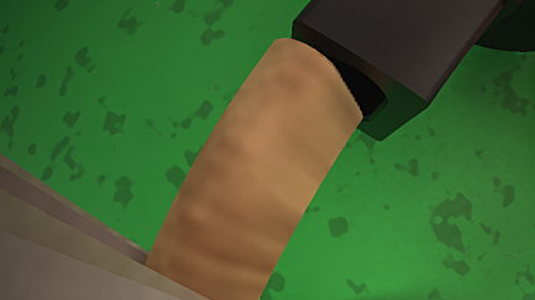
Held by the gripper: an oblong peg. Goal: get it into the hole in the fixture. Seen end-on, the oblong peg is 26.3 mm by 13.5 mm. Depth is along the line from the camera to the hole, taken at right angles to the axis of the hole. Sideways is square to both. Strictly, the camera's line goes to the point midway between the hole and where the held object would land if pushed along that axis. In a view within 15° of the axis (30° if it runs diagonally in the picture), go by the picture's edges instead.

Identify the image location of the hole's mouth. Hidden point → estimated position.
(345, 92)
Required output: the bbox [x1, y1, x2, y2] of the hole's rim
[313, 59, 382, 119]
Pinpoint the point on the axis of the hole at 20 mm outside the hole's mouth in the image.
(286, 183)
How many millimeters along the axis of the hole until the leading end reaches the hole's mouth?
2.2 mm
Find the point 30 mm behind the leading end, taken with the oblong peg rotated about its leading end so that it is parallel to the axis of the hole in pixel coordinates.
(229, 233)
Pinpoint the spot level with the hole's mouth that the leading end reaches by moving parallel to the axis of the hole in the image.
(329, 70)
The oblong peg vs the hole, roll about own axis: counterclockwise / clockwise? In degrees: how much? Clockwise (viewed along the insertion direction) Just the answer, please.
Counterclockwise, 30.2°
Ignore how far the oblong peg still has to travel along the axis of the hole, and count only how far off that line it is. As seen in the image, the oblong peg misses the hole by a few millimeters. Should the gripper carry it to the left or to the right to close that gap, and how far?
To the right, 4.8 mm
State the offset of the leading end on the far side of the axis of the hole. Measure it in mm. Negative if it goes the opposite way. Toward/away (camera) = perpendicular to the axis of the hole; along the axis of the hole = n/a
-5.9
